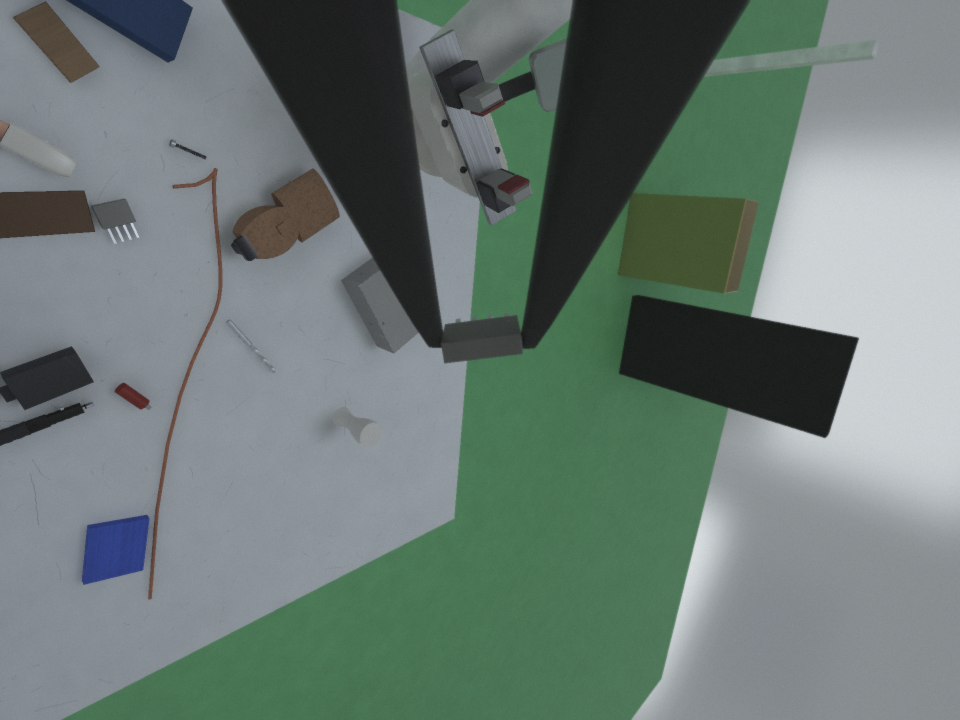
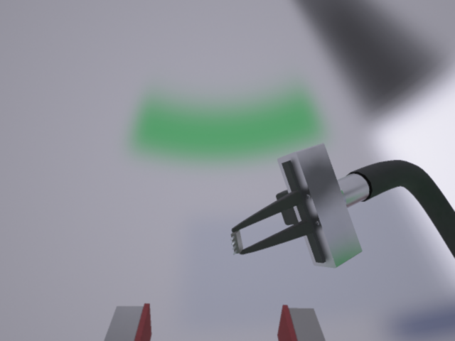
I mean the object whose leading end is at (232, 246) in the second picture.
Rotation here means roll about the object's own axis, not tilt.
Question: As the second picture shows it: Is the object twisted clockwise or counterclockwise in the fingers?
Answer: Clockwise

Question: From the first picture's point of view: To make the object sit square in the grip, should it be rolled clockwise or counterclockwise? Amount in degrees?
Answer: 8 deg clockwise
